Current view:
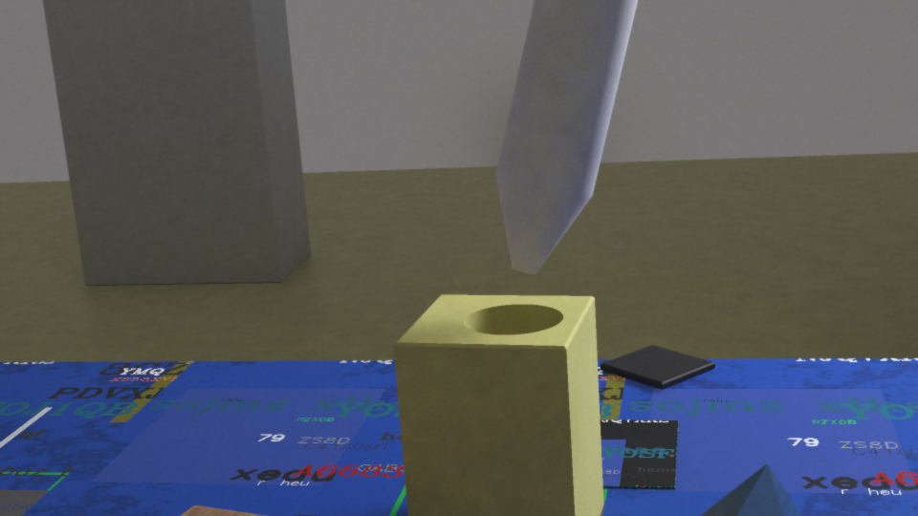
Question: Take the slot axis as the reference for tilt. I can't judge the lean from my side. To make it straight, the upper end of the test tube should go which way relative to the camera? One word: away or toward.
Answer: toward
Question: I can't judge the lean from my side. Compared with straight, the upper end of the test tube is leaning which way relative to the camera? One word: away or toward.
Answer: away
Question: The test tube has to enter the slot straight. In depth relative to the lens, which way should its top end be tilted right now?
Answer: Toward the lens
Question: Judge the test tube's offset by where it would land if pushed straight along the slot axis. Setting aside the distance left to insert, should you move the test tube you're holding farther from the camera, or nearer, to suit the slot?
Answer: Nearer
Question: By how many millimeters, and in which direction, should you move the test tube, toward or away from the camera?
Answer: 2.0 mm toward the camera
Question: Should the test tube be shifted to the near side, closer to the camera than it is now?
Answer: Yes
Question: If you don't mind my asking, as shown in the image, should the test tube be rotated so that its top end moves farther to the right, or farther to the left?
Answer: Its top end should move 16° farther to the left.
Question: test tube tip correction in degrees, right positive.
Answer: 16
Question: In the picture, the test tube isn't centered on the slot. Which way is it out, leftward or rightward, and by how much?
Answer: Rightward, 3.8 mm
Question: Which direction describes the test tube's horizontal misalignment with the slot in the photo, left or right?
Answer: Right
